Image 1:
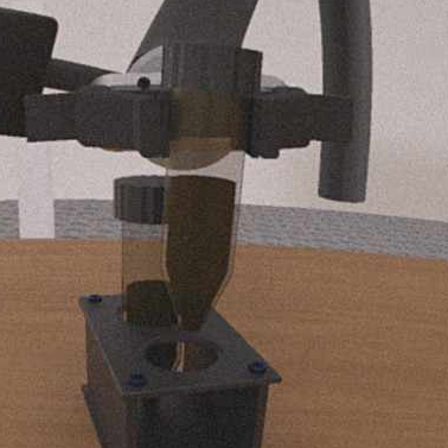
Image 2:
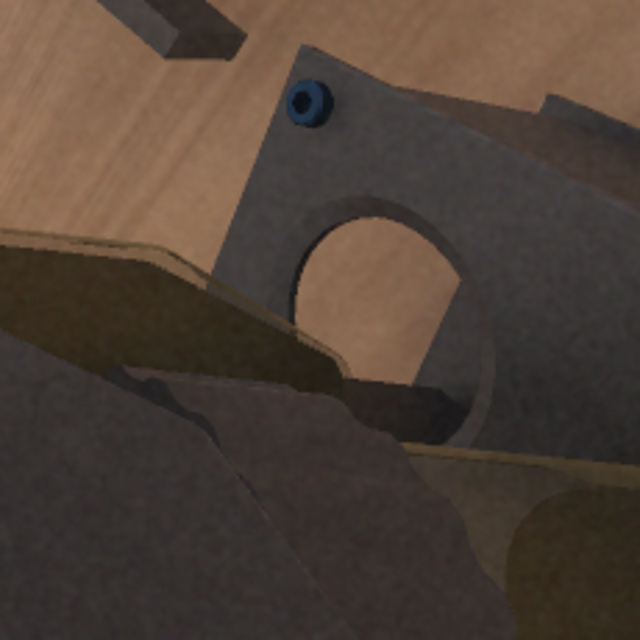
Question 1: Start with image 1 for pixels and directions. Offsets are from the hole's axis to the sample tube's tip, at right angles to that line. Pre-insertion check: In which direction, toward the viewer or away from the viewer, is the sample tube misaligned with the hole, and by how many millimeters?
Away from the viewer, 4 mm

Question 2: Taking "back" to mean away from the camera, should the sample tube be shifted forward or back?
forward

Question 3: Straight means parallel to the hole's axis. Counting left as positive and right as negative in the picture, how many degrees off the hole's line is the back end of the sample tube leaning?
-3°

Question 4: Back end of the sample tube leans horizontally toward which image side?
Right

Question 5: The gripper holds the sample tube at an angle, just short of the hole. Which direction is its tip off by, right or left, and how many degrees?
Left, 3 degrees

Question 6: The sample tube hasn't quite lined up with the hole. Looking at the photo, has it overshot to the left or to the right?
It has overshot to the right.
